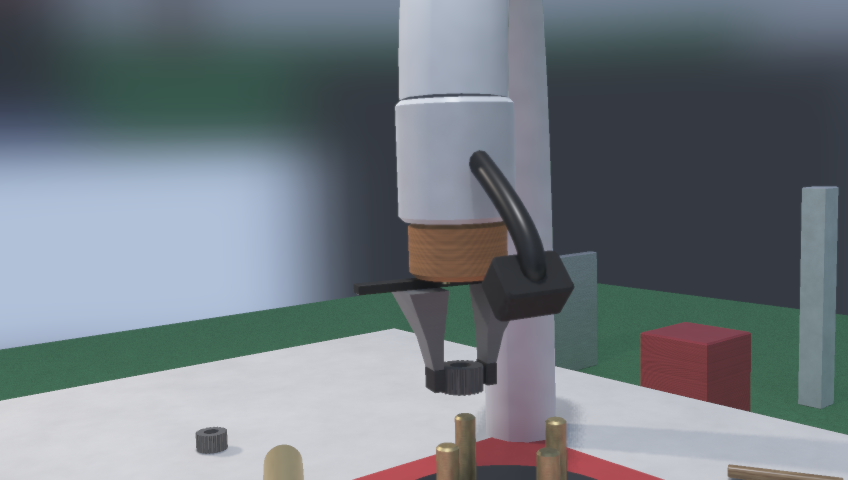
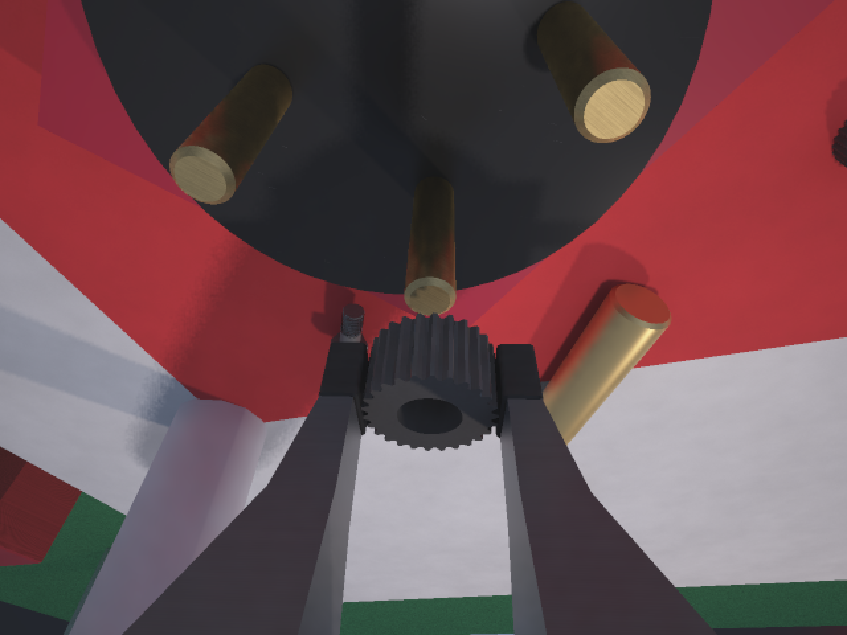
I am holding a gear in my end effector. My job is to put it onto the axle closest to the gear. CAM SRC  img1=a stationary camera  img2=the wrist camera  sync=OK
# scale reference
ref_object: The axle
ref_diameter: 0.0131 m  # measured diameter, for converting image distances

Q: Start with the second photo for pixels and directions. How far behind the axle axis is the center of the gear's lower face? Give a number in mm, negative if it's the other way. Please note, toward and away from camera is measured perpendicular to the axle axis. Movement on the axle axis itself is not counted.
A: 2.4
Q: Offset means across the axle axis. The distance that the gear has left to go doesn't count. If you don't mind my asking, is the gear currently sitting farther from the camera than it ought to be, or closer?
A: farther
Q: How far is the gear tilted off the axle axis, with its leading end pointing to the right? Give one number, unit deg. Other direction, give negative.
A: 1
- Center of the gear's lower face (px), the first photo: (461, 390)
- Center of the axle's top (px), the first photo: (464, 415)
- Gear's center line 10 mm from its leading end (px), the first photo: (460, 374)
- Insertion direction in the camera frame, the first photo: [0.03, 0.99, 0.10]
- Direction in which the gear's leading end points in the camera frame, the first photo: [0.02, 1.00, 0.08]
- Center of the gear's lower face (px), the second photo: (432, 355)
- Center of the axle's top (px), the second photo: (429, 300)
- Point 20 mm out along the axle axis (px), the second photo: (427, 362)
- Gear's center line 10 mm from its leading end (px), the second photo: (430, 391)
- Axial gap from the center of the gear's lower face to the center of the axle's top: 15.9 mm
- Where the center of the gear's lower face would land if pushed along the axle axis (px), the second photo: (434, 307)
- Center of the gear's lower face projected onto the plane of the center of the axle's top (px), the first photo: (461, 414)
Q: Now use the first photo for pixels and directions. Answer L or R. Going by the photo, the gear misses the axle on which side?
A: L
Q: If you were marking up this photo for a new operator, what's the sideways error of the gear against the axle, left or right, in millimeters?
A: Left, 2.0 mm
